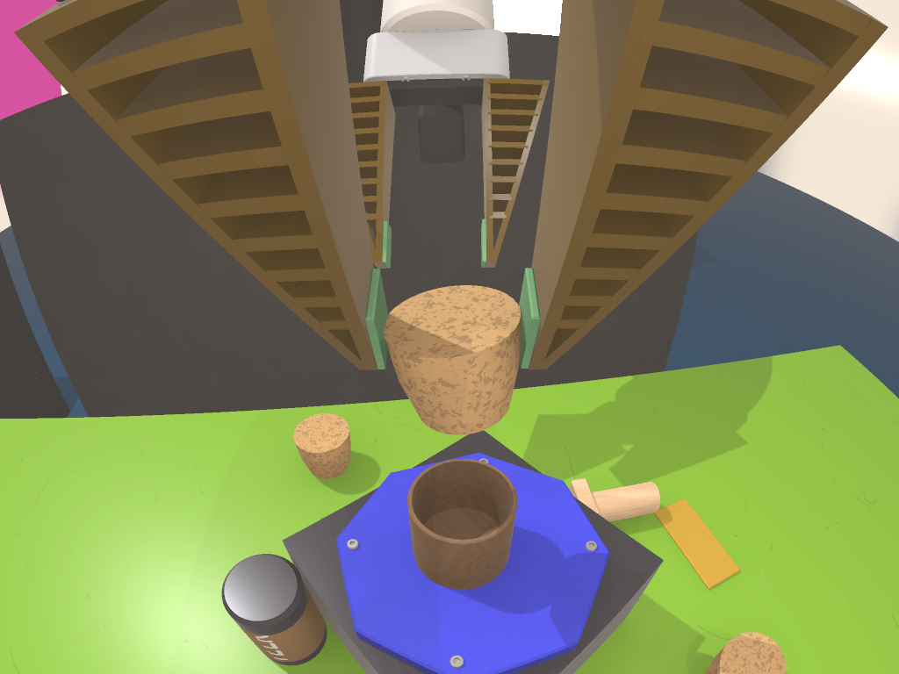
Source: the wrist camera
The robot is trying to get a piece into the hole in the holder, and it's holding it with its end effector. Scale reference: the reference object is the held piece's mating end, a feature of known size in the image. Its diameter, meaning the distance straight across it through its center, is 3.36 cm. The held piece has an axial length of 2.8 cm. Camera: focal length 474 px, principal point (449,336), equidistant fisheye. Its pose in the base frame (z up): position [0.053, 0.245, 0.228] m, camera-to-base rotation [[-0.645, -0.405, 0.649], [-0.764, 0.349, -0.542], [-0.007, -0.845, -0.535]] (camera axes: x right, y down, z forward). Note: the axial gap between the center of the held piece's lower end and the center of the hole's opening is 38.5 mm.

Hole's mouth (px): (462,497)
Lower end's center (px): (463,401)
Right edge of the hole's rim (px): (513,497)
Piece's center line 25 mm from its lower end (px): (452,328)
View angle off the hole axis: 38°
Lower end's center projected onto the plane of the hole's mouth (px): (462,486)
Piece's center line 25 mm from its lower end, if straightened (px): (464,327)

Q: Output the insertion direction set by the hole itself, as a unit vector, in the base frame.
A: [0.00, 0.00, -1.00]

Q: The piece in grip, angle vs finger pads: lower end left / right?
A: Right

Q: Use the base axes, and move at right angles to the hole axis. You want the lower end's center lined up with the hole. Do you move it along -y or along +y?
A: +y

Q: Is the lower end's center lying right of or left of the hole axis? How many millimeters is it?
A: Left, 0.1 mm

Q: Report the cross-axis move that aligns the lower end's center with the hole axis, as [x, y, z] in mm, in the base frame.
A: [-3.7, 3.2, 0.0]

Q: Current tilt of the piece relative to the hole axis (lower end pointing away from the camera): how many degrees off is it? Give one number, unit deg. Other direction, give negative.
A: +1

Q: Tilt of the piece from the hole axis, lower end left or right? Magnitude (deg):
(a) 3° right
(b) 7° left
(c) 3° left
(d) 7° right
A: d

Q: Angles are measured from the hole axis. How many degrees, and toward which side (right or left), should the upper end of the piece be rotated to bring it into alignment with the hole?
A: 7° to the right

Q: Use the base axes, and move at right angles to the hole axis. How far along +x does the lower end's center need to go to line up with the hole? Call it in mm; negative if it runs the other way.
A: -3.7

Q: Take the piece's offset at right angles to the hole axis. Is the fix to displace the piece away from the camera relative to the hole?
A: No

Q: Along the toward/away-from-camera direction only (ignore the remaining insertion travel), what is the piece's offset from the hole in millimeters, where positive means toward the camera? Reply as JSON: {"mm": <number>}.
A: {"mm": -4.9}
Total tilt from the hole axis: 7°
